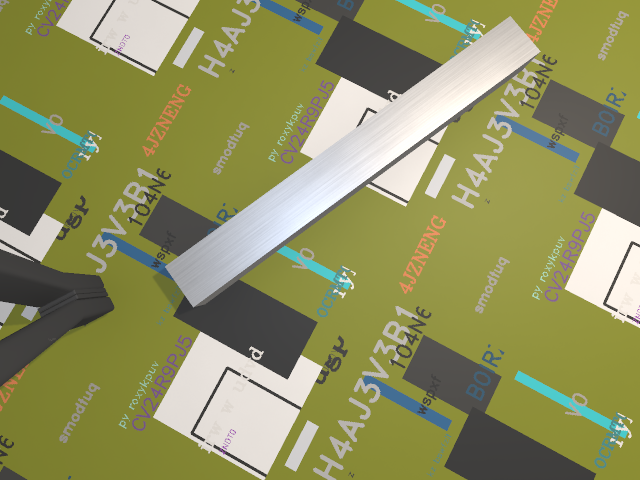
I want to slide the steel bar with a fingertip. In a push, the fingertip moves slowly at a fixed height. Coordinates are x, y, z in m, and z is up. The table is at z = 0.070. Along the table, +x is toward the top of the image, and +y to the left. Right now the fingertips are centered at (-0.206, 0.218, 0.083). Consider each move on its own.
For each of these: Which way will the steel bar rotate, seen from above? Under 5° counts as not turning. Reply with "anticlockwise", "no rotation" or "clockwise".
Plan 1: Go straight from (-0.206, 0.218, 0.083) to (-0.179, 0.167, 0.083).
no rotation
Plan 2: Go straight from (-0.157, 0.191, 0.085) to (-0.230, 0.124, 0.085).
anticlockwise
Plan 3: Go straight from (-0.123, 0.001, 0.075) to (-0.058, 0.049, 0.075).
anticlockwise
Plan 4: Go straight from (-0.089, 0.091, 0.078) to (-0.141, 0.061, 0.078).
clockwise
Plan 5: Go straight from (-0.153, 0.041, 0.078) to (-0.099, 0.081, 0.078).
anticlockwise
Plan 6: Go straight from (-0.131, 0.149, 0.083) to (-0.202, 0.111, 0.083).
anticlockwise
